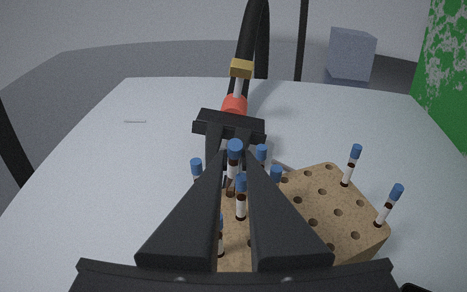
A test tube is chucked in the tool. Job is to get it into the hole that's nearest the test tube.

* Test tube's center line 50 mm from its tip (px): (232, 173)
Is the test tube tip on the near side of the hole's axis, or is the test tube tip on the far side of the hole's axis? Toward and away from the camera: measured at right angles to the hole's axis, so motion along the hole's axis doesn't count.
Near side
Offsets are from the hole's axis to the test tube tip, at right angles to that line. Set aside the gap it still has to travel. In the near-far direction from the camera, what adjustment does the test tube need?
Move it farther from the camera.
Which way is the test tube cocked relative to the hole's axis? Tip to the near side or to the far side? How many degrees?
Far side, 22 degrees
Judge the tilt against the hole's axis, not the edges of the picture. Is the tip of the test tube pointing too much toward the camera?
No
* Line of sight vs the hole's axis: 42 degrees
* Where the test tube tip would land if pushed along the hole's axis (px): (230, 196)
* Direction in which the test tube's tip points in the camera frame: [-0.05, 0.51, 0.86]
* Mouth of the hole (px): (230, 194)
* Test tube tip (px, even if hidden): (230, 193)
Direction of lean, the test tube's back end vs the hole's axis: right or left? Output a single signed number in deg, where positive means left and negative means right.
-2
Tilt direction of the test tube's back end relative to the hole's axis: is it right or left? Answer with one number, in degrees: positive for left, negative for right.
-2
